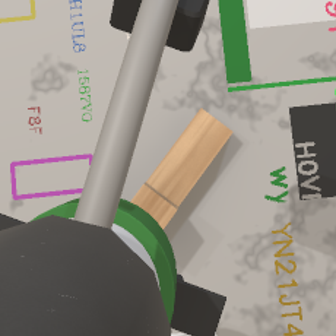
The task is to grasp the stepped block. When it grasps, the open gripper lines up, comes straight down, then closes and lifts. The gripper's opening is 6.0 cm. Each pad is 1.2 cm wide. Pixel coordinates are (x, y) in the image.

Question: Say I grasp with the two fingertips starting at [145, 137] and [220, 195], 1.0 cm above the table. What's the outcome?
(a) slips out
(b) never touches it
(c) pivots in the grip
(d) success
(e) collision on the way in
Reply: d
